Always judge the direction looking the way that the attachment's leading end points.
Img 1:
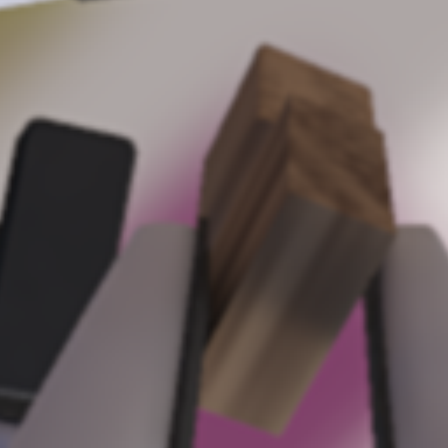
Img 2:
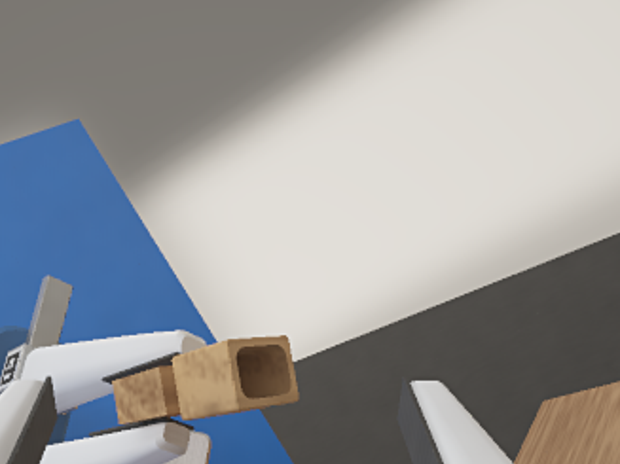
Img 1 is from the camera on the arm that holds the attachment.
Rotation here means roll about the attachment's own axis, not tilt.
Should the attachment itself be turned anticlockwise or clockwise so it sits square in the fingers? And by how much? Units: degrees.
Anticlockwise, 25°
